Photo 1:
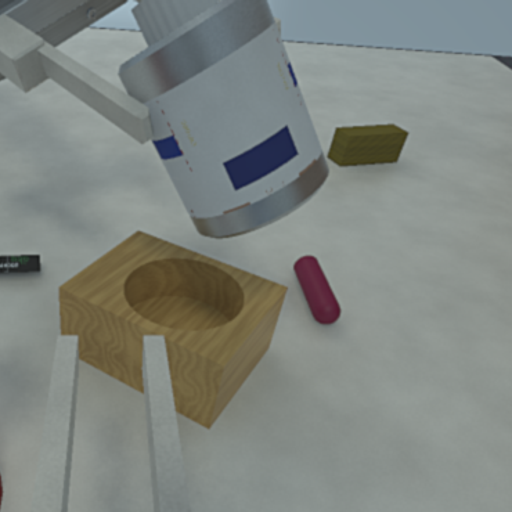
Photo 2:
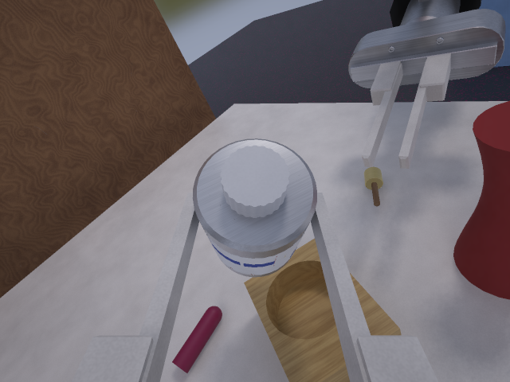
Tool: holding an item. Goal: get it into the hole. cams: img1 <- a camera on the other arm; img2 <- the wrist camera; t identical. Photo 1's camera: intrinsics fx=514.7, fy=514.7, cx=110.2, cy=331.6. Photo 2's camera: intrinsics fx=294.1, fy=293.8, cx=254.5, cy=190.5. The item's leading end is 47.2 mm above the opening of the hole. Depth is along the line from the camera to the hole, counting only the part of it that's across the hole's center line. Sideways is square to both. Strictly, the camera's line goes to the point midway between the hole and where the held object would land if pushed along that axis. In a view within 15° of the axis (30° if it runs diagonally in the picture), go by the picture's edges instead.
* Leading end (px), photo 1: x=261, y=203
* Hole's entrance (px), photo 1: x=183, y=291
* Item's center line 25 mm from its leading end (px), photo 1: x=234, y=142
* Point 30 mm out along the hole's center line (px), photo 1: x=192, y=232
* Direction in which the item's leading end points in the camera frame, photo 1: [0.50, 0.77, 0.40]
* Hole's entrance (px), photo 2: x=305, y=295
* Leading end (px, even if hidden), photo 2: x=254, y=234
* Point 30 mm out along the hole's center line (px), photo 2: x=291, y=269
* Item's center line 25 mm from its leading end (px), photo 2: x=254, y=221
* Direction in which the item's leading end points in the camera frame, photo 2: [0.00, 0.42, 0.91]
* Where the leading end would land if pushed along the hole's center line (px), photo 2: x=280, y=277
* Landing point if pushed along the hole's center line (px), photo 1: x=237, y=302
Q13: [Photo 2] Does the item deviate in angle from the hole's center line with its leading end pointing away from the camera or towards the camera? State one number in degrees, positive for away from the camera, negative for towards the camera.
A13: 33
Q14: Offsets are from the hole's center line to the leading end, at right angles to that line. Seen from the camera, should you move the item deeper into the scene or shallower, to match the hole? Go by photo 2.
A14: Shallower
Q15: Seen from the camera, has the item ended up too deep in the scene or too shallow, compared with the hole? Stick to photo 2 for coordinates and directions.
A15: Too deep
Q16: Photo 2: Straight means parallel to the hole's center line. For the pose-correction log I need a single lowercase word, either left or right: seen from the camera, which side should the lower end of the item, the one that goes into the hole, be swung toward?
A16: right
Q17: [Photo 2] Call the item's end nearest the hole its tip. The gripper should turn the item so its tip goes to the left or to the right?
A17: So the tip goes to the right.
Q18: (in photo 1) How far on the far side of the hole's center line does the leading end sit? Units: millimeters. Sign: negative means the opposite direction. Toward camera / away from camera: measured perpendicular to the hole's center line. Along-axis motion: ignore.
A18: -1
